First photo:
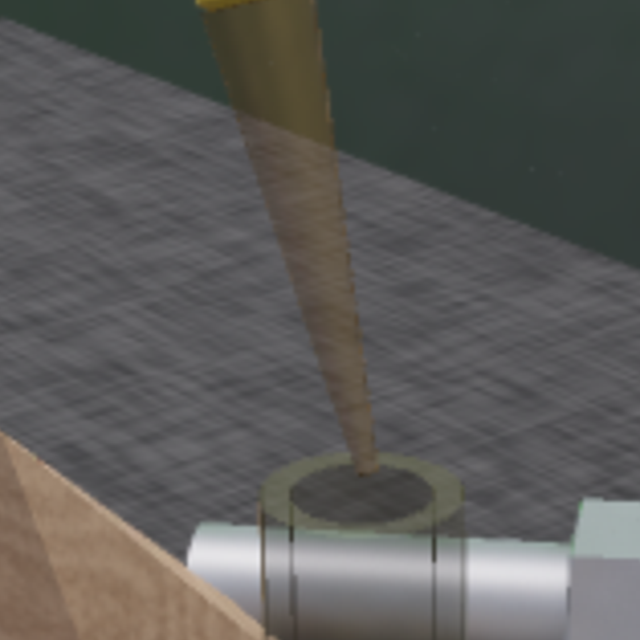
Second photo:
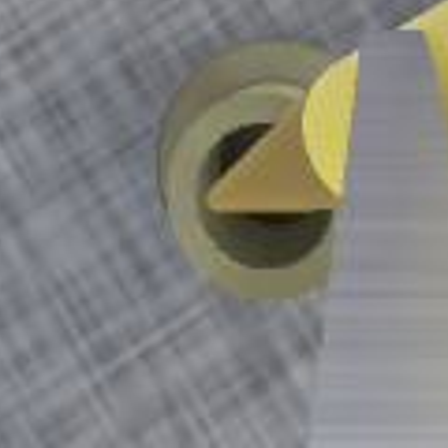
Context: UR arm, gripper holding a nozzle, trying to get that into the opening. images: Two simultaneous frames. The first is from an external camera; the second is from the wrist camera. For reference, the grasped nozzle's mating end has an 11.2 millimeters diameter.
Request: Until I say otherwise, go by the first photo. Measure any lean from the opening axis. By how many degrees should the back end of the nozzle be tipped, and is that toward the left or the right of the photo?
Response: 12°, toward the right.
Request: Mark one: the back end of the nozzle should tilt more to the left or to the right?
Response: right
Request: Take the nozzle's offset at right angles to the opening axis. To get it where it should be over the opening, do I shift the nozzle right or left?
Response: left
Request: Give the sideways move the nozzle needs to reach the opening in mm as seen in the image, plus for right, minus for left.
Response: -0.6 mm
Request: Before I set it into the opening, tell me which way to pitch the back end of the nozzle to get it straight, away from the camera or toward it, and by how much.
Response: Toward the camera by 17°
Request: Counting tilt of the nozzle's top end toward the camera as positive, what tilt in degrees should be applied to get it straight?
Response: 17°
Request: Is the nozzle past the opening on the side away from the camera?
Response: No
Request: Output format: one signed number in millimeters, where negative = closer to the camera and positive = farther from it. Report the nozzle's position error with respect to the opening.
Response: -4.7
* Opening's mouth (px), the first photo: x=361, y=493
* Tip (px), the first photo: x=367, y=473
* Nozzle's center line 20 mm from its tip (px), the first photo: x=321, y=273
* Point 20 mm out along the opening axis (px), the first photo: x=357, y=305
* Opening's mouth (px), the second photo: x=264, y=195
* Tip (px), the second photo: x=217, y=199
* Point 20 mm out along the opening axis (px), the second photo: x=258, y=211
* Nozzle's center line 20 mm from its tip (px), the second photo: x=272, y=175
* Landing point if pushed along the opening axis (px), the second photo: x=219, y=196
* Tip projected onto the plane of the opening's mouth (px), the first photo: x=368, y=513
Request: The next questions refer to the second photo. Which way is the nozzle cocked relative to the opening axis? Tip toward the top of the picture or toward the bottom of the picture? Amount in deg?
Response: 10° down
